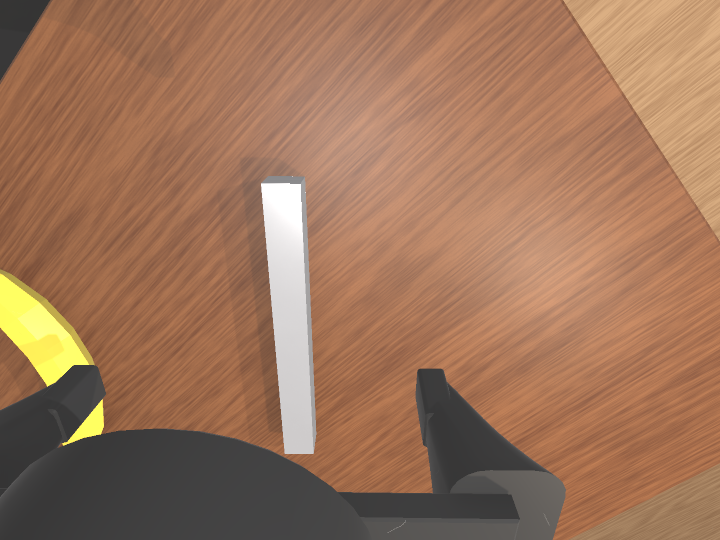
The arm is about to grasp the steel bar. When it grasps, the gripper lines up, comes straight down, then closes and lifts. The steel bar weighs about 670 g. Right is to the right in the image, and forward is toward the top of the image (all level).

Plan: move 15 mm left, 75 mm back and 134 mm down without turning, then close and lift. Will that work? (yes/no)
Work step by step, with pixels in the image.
Open fingertips: (221, 340) and (364, 341)
Their height above the table: 10 mm
Way in: clear.
The fingers overlap it by 9 mm from their tips.
Width at the pads: 21 mm
Once gripped, the pads press on it head-on.
Weight: about 670 g
Center of mass: (293, 331), 7 mm horizontally from the middle of where it's gripped
The pads can hold that.
Answer: yes

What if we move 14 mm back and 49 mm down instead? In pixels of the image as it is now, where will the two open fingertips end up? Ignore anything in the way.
(176, 330) and (401, 332)

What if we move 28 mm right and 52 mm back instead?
(216, 496) and (486, 499)

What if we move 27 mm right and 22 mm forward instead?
(177, 317) and (515, 320)

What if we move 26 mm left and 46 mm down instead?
(104, 306) and (340, 308)

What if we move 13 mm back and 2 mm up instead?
(109, 417) and (414, 420)

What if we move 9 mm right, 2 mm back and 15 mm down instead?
(154, 357) and (437, 359)

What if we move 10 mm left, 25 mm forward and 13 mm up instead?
(10, 335) and (387, 338)

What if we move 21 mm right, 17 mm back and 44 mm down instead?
(221, 344) and (452, 346)
